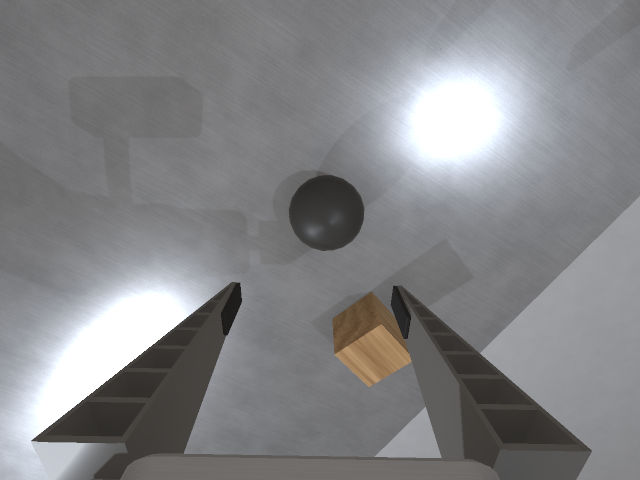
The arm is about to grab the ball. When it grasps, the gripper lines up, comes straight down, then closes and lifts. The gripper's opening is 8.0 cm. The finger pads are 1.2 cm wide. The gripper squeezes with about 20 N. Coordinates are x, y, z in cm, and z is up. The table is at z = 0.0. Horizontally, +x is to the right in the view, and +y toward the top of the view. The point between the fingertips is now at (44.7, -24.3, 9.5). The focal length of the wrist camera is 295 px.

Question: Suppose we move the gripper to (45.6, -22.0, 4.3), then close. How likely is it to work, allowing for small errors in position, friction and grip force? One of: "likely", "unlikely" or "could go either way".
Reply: could go either way
